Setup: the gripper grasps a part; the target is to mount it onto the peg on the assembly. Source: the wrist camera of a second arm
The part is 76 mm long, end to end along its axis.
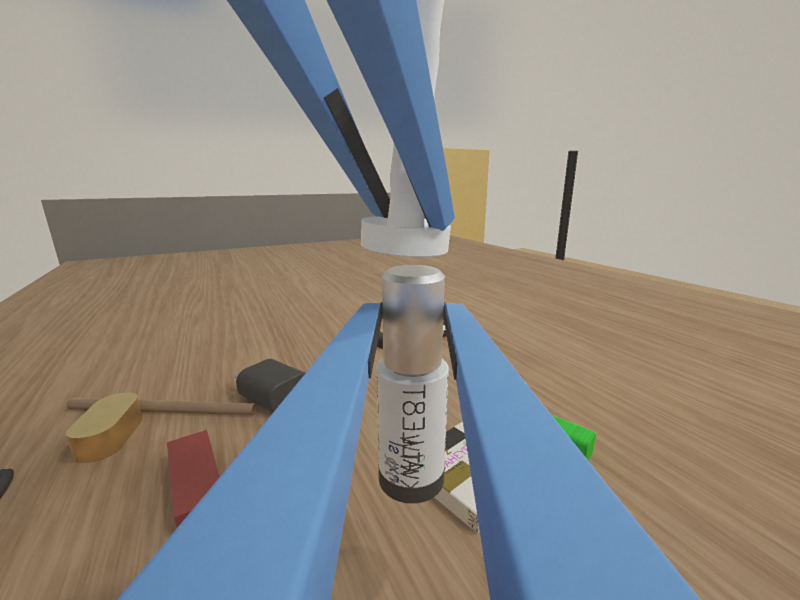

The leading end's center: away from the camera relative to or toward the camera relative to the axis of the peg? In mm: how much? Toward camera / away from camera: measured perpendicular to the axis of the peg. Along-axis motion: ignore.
toward, 2.9 mm

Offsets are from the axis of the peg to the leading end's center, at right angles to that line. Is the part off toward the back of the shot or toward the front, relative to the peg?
Toward the front

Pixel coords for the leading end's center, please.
(404, 247)

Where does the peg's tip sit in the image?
(413, 270)

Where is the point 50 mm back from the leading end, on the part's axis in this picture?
(416, 81)

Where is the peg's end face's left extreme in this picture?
(387, 270)

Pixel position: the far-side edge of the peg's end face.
(413, 264)

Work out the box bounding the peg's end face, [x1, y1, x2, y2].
[387, 264, 439, 276]

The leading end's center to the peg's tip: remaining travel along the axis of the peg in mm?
8.7 mm

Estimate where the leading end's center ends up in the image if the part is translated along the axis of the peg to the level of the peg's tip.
(404, 272)

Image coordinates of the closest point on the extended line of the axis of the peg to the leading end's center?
(413, 246)
